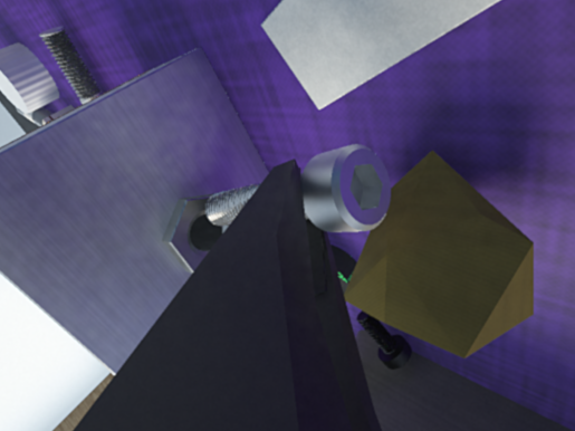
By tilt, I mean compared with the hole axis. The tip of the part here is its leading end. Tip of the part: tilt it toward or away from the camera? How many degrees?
Toward, 7°

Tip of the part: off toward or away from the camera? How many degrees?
Away, 7°

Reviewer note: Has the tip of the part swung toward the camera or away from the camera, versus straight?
The tip has swung 7° away from the camera.

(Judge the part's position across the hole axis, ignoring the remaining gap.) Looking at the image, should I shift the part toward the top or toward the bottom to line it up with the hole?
Shift it toward the bottom of the image.

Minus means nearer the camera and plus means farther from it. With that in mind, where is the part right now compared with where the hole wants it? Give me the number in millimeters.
+0.7 mm

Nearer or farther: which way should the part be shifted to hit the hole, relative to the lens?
Nearer

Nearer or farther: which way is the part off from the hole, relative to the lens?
Farther

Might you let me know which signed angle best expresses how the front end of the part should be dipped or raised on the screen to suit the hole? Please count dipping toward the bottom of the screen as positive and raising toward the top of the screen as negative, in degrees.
-7°

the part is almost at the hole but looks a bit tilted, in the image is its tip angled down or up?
its tip is angled down.
